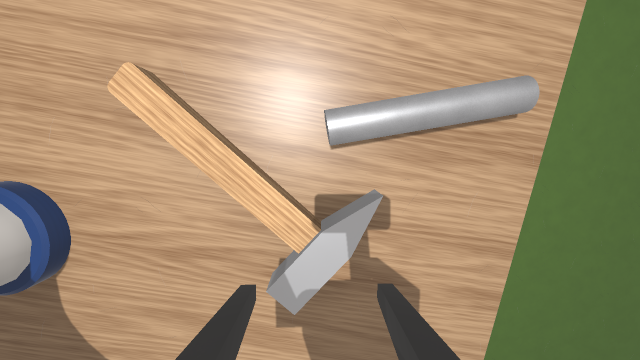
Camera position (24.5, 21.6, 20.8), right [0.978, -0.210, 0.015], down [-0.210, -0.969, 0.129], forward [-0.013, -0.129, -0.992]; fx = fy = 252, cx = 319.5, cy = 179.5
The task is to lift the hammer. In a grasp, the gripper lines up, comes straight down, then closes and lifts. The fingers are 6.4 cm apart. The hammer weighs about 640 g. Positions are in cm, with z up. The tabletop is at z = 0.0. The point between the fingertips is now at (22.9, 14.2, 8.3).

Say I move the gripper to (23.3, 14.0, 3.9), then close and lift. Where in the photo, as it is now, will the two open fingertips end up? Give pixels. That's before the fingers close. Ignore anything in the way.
(277, 257) and (367, 256)

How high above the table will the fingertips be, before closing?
3.9 cm

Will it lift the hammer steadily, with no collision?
No
